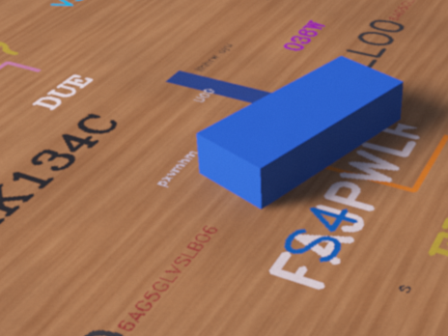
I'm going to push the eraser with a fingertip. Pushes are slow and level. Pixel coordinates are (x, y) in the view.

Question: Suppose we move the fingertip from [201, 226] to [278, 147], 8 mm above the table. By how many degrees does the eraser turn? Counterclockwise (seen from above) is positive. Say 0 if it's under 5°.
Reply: 0
